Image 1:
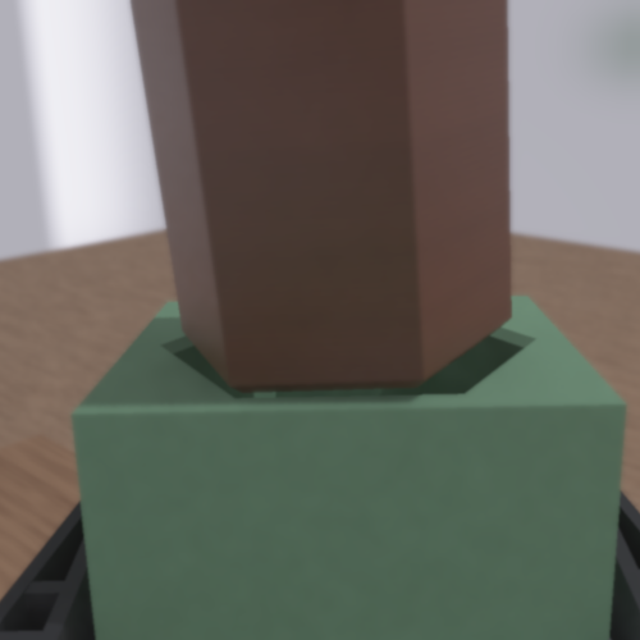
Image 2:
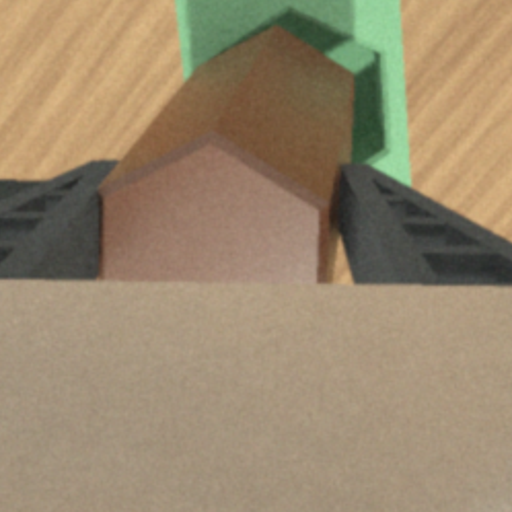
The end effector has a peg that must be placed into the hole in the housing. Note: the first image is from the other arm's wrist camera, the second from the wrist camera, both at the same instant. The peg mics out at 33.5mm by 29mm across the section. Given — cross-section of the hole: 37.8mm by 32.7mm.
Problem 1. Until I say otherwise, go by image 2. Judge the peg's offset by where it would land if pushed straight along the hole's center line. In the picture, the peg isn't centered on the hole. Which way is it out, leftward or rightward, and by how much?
Leftward, 4 mm
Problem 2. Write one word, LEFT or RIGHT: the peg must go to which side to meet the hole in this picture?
RIGHT
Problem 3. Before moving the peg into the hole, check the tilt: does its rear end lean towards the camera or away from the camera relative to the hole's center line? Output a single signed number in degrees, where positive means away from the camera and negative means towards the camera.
-3
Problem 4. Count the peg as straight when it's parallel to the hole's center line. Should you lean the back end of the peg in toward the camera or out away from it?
away
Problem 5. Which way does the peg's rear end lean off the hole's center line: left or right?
Left
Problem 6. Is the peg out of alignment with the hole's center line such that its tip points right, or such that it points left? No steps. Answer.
Right
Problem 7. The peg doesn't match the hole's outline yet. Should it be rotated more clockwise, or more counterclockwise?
It should be rotated more counterclockwise.
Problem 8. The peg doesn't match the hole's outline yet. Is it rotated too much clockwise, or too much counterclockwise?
It's rotated too much clockwise.
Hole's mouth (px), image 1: [348, 342]
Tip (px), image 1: [344, 335]
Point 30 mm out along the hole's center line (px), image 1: [343, 44]
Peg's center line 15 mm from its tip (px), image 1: [331, 188]
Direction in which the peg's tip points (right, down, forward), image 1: [0.08, 0.93, 0.36]
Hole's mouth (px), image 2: [296, 109]
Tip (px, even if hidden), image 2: [275, 111]
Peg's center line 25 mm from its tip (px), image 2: [259, 148]
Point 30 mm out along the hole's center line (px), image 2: [297, 164]
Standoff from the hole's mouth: 2 mm
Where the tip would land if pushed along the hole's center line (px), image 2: [275, 109]
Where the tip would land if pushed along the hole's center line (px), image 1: [344, 352]
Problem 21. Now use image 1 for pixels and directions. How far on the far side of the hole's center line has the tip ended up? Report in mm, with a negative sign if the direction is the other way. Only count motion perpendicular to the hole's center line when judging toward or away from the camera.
-4
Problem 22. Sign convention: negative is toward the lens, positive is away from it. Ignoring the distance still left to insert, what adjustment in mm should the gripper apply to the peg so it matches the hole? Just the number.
4
